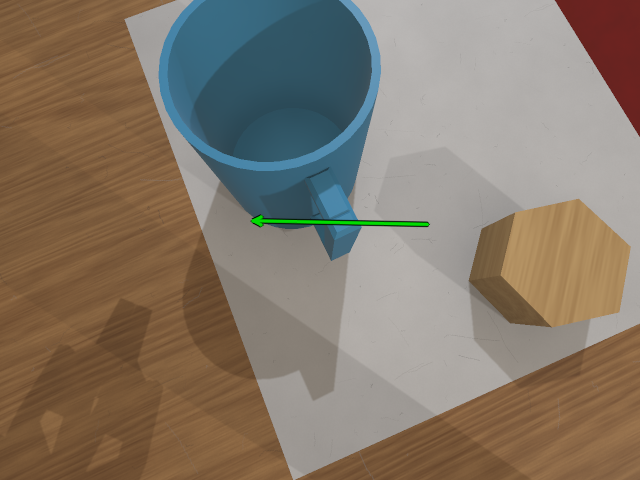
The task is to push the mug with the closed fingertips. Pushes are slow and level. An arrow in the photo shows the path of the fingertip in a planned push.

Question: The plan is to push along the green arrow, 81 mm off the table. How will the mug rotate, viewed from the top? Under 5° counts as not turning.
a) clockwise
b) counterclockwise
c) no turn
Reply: a
